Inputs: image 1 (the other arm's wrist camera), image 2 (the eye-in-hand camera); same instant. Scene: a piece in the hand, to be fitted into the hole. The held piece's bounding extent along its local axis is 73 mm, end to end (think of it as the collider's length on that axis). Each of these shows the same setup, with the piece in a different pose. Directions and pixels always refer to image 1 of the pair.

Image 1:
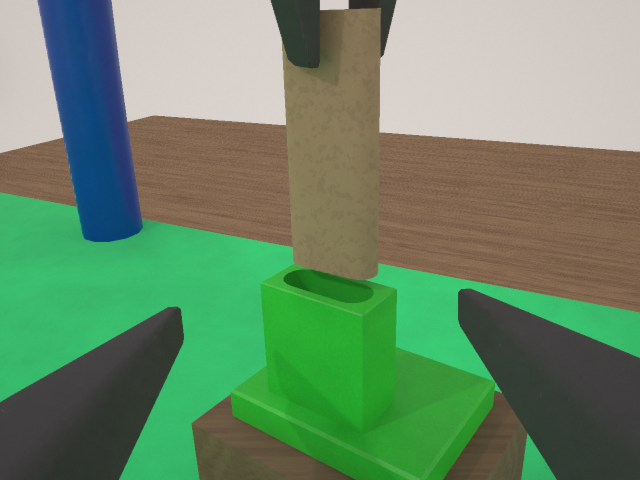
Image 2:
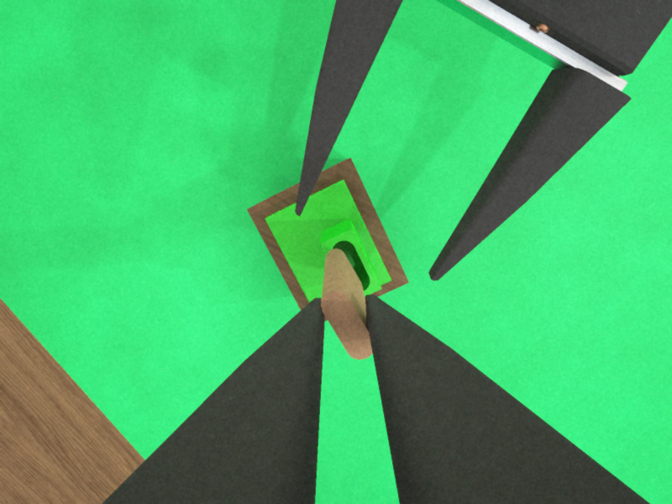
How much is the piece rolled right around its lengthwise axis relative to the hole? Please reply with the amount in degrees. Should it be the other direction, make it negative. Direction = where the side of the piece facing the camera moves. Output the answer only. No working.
3
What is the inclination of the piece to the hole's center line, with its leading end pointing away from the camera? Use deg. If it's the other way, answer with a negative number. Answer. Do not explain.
0
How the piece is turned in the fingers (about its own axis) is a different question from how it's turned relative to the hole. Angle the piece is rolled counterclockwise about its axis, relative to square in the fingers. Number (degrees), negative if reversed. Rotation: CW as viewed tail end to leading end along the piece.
26
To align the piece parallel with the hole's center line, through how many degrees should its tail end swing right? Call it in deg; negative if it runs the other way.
0
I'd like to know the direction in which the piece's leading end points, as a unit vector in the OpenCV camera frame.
[0.03, 0.92, 0.38]

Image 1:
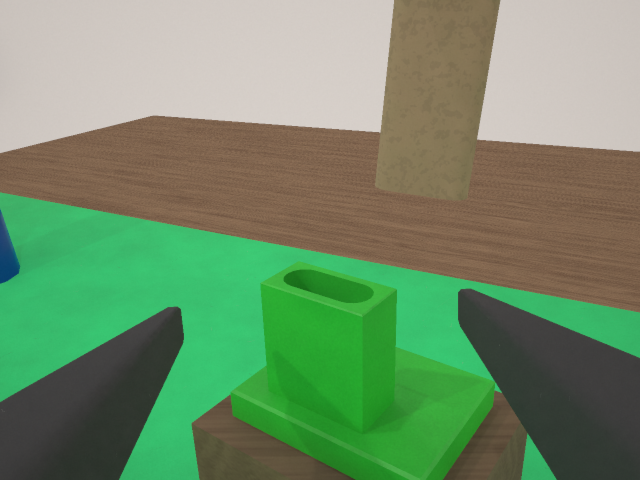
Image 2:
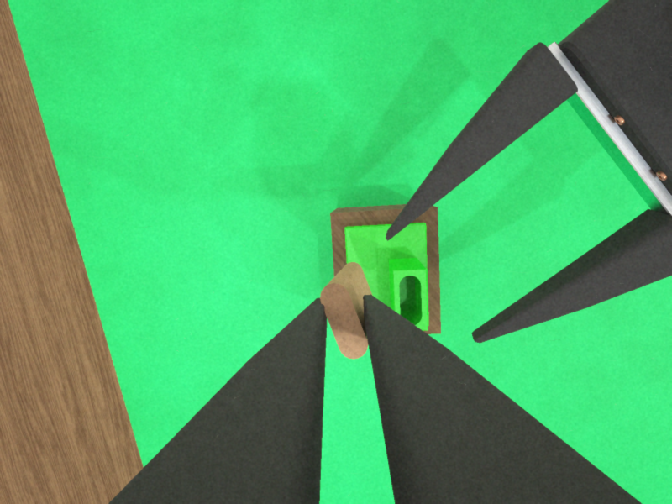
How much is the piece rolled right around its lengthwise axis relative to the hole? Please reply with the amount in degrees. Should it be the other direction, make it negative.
18
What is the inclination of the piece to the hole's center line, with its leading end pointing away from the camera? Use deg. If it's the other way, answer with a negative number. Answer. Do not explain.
-1
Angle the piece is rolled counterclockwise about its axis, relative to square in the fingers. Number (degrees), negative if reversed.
18
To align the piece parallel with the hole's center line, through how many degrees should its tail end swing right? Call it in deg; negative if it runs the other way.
-5
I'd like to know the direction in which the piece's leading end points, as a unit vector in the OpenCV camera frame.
[-0.06, 0.93, 0.37]

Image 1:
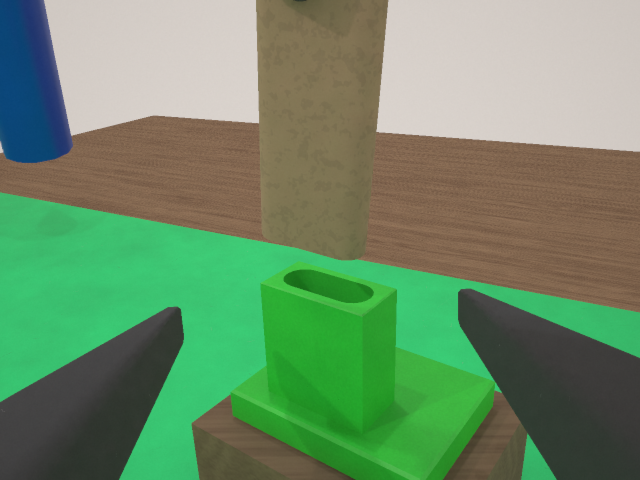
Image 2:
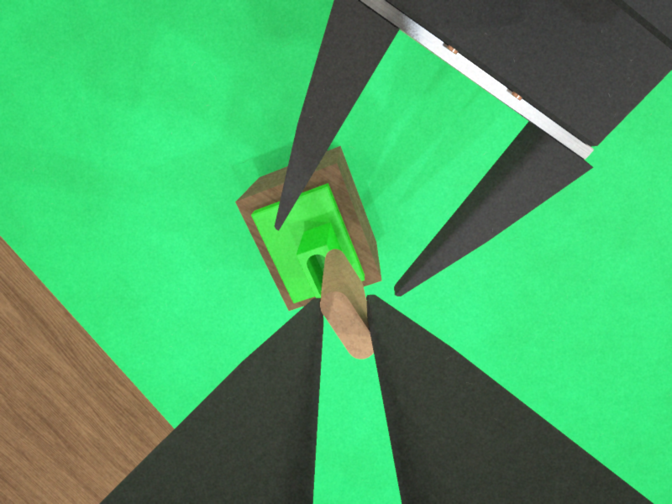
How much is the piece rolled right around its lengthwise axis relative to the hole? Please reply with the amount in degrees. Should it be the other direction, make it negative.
11
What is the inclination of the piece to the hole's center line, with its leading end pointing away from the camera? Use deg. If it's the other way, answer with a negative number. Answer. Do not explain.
10
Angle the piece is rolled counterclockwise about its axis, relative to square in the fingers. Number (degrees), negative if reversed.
29
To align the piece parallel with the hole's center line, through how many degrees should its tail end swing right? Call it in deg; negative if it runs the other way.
-3
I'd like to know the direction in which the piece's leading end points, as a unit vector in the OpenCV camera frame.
[-0.03, 0.85, 0.53]
